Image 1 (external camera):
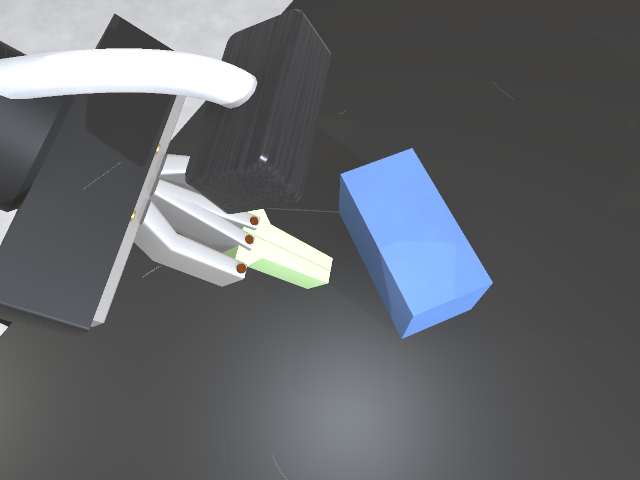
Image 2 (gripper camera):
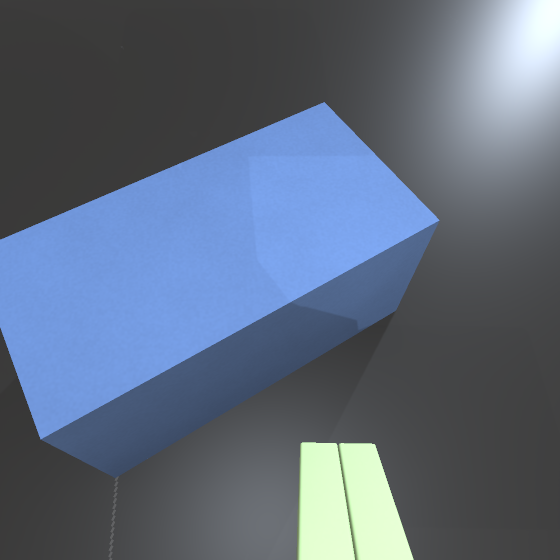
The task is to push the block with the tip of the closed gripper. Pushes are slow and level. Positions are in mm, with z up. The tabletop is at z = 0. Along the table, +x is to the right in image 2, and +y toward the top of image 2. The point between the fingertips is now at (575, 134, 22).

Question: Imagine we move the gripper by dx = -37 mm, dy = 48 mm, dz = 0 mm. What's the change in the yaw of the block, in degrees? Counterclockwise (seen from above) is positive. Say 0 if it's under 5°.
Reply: -35

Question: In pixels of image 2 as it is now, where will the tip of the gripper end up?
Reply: (178, 277)

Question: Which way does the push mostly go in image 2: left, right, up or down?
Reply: up

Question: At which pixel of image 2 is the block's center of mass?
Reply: (222, 286)
